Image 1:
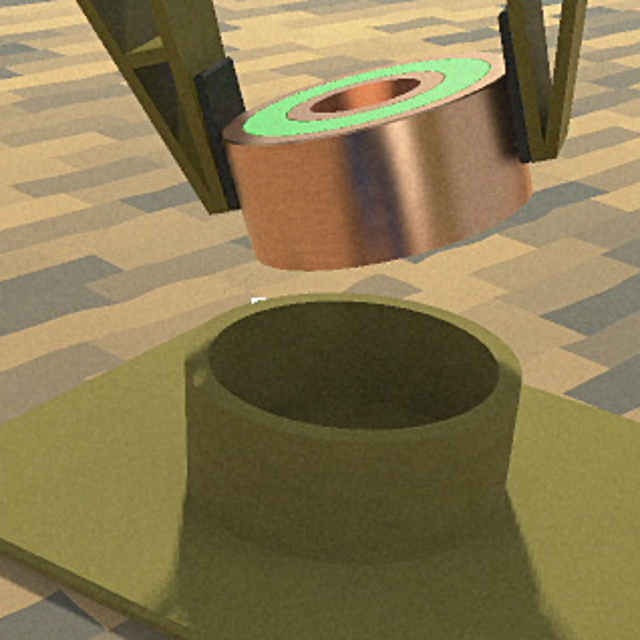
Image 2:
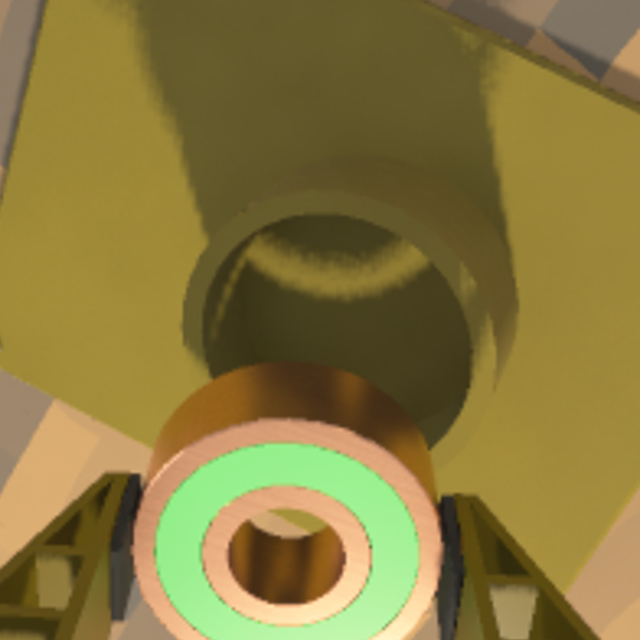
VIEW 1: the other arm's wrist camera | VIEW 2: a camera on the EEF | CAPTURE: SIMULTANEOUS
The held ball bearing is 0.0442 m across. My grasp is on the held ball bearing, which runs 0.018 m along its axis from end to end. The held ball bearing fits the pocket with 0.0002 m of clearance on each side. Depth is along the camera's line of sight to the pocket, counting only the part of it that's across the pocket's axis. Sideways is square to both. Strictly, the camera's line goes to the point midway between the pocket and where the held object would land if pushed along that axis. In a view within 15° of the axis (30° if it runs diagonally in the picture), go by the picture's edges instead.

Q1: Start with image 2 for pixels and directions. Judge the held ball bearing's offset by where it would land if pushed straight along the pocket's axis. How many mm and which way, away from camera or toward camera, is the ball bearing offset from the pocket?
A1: 14.9 mm away from the camera.
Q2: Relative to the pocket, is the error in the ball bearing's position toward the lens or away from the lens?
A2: Away from the lens
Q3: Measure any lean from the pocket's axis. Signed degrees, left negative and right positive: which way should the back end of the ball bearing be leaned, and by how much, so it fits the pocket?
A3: -15°
